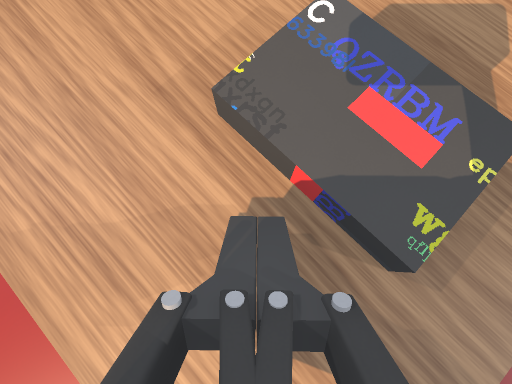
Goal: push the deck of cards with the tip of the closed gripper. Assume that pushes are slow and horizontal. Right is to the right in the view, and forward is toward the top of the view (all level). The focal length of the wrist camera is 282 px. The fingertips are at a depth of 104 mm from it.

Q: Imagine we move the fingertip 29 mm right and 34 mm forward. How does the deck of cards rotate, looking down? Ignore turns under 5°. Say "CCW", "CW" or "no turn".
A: no turn

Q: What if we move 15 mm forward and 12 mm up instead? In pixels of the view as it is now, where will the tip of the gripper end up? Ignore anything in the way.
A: (257, 181)

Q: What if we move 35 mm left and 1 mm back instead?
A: (163, 234)

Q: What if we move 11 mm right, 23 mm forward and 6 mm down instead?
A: (284, 176)

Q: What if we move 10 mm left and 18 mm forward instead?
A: (232, 183)
